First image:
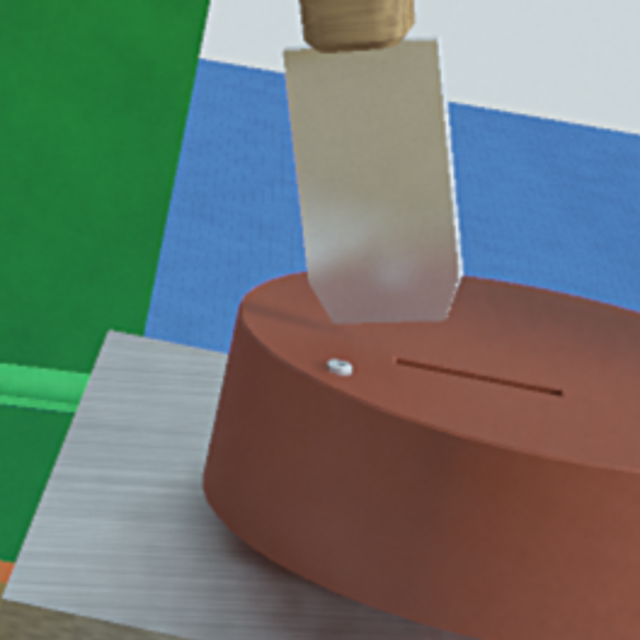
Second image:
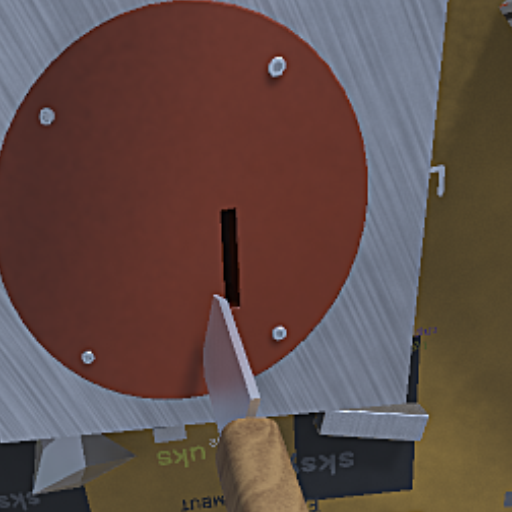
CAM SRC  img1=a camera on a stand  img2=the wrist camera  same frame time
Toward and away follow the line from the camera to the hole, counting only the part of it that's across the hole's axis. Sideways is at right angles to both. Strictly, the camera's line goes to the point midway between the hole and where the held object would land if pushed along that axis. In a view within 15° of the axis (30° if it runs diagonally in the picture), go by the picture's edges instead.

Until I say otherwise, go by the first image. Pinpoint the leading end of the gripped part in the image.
[389, 320]

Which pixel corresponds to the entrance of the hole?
[478, 376]

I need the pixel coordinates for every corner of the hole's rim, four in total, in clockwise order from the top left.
[396, 356], [560, 389], [561, 396], [396, 363]

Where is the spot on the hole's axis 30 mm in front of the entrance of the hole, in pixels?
[520, 207]

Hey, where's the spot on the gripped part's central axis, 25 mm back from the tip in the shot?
[375, 184]

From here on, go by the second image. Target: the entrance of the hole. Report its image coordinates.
[230, 260]

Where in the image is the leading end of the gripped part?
[210, 323]

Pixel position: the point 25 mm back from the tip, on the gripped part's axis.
[225, 375]

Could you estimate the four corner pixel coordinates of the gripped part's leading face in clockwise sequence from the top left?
[213, 295], [217, 294], [206, 349], [203, 349]

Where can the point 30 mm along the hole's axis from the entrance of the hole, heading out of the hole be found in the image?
[240, 287]

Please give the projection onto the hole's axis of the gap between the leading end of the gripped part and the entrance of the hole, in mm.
5 mm

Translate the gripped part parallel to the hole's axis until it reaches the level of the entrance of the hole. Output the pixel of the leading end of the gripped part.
[209, 318]

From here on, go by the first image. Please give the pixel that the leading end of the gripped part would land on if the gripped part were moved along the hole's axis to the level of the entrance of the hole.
[383, 346]

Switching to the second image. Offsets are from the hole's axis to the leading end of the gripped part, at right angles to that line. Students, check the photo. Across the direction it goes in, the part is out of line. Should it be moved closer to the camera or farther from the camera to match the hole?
Closer

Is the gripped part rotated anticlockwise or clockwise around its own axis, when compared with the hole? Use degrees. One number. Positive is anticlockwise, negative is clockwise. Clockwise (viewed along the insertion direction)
-11

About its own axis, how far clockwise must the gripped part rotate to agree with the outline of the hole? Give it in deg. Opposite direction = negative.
-11

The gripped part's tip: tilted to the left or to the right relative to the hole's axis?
Left

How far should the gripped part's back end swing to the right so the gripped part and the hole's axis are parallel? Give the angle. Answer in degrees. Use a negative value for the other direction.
-2

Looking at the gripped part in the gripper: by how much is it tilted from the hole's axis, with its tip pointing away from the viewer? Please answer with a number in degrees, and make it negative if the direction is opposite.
-19
